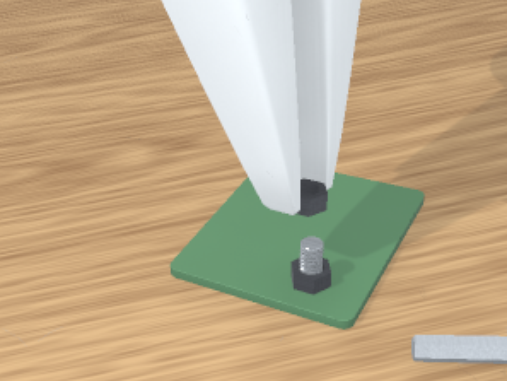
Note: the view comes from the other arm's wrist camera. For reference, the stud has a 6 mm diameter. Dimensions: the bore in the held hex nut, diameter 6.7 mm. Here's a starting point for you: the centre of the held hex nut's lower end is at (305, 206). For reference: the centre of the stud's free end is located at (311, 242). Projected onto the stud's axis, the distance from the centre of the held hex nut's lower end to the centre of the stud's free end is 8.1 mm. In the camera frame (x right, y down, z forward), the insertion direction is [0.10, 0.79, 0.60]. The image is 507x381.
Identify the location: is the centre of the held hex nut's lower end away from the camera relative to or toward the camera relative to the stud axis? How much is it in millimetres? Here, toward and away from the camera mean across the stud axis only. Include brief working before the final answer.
Lower end at (305, 206), stud at (311, 242)
Gap along the axis ≈ 8.1 mm
Pushed straight on, it lands at (304, 232)
Its miss has a component of 10.5 px away from the camera
Scale that way ≈ 2.32 px/mm
Offset = 10.5 / 2.32 = 4.5 mm
So: Away, 4.5 mm
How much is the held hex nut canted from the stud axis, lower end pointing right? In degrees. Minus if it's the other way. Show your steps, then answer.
Lower end at (305, 206)
10 mm back along its center line: (307, 171)
If it were straight, that would be at (306, 172)
The difference has a component of 1.3 px right
At about 4.15 px/mm, that's 1.3 / 4.15 = 0.3 mm
Its rear end leans asin(0.3 / 10) = 2° that way, so its lower end points left
So: -2
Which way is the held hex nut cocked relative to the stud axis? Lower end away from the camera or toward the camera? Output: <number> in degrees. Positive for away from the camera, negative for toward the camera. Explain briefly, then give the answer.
If it were straight, the held hex nut would be seen about 56° from end-on
It's seen about 60° from end-on
Its rear end leans 60 - 56 = 4° away from the camera, so its lower end points toward the camera
So: -4
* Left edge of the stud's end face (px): (300, 242)
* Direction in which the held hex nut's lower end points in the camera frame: [0.06, 0.84, 0.54]
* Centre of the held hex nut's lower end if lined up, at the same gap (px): (312, 216)
